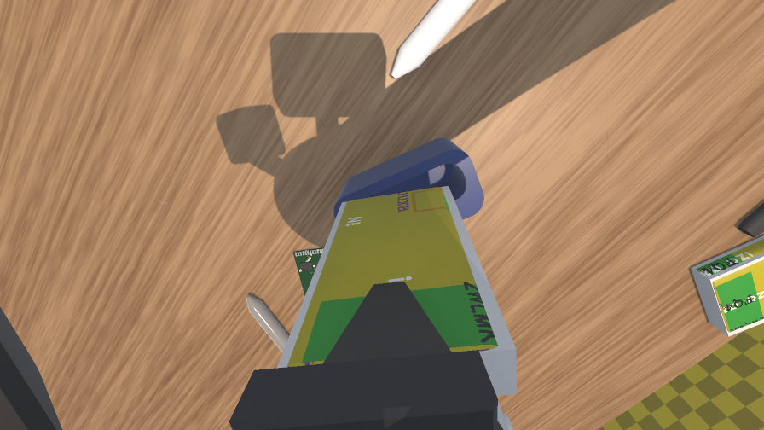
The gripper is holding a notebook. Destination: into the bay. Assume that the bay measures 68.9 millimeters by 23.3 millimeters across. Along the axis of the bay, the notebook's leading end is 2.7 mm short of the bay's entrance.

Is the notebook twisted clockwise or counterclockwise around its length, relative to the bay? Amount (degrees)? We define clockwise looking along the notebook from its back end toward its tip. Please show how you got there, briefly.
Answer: Across its tip, its midline runs from (344, 215) to (449, 199)
Matched to the bay, that would run from (348, 226) to (445, 187)
So it's rolled about 14° clockwise
=> 14 deg clockwise
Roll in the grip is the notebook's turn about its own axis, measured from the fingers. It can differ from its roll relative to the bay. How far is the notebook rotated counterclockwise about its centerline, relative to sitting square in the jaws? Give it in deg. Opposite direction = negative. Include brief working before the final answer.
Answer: Across its tip, its midline runs from (344, 215) to (449, 199)
Square in the fingers, that would run from (343, 212) to (449, 202)
So it's rolled about 4° counterclockwise
=> 4
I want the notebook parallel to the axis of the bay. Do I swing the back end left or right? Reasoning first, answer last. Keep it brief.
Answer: Tip at (395, 207)
50 mm back along its center line: (395, 251)
If it were straight, that would be at (398, 244)
The difference has a component of 3.8 px left
At about 2.19 px/mm, that's 3.8 / 2.19 = 1.7 mm
Its back end leans asin(1.7 / 50) = 2° that way, so its tip points right
=> Right
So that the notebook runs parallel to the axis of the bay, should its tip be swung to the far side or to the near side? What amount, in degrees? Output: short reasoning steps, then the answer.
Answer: If it were straight, the notebook would be seen about 20° from end-on
It's seen about 24° from end-on
Its back end leans 24 - 20 = 4° to the far side, so its tip points to the near side
=> 4 deg to the far side
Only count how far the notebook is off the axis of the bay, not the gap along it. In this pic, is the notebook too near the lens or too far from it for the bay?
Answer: Too far
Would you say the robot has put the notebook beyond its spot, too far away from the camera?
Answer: Yes
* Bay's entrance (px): (410, 199)
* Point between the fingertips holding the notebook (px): (393, 317)
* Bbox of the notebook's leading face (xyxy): [343, 187, 449, 225]
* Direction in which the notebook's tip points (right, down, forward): [0.04, -0.42, 0.90]
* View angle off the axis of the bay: 19 deg
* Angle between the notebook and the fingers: 7 deg
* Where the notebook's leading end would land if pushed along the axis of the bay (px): (395, 205)
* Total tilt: 4 deg
